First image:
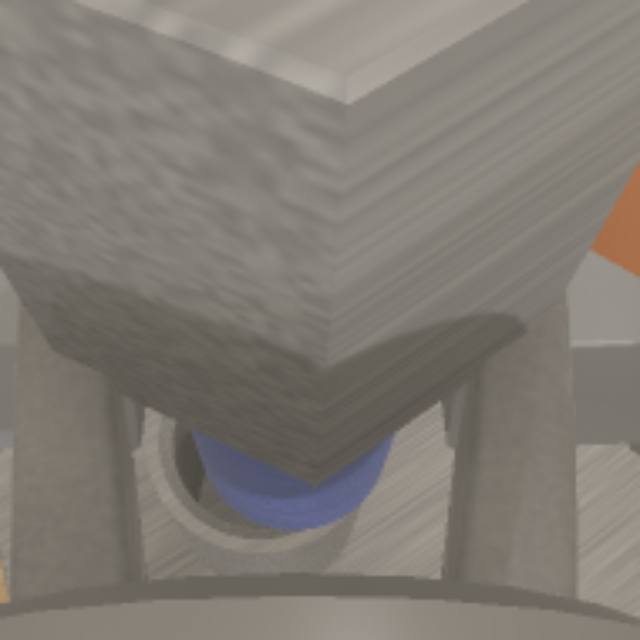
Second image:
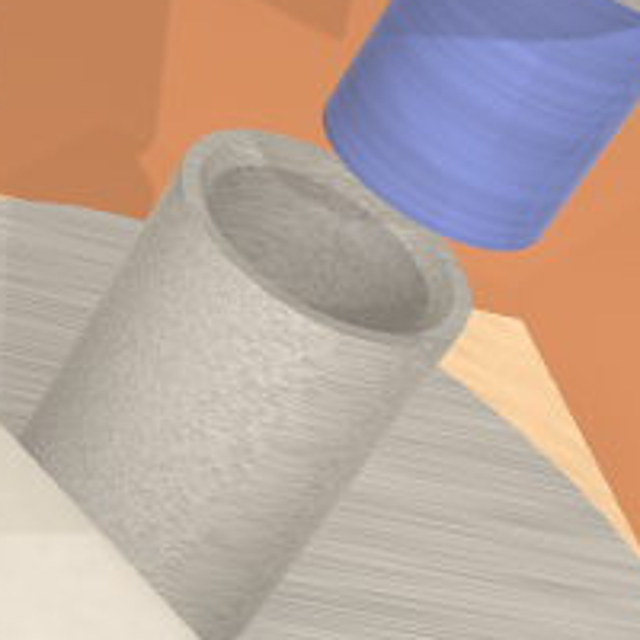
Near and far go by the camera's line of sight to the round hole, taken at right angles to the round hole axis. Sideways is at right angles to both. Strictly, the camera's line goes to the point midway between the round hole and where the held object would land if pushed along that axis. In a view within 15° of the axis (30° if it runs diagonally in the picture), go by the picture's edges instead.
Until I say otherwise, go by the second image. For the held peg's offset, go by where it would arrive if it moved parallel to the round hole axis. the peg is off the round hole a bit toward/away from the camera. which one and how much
toward, 4 mm

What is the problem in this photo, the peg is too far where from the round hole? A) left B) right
B
